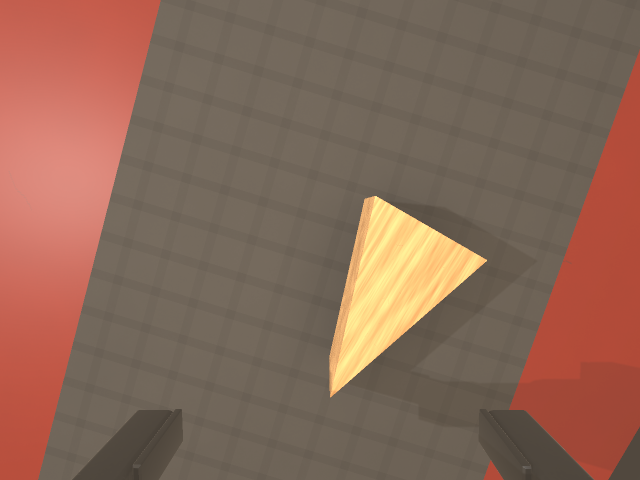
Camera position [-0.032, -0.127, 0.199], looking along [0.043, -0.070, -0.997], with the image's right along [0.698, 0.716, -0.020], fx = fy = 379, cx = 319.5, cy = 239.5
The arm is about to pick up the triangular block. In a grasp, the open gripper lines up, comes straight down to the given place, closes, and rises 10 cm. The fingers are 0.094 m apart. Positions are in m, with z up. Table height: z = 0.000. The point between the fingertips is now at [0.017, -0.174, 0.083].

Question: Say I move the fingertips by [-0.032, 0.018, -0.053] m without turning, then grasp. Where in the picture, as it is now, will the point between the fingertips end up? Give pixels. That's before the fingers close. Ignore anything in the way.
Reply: [307, 283]

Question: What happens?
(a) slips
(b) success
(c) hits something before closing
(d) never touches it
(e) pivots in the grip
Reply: c
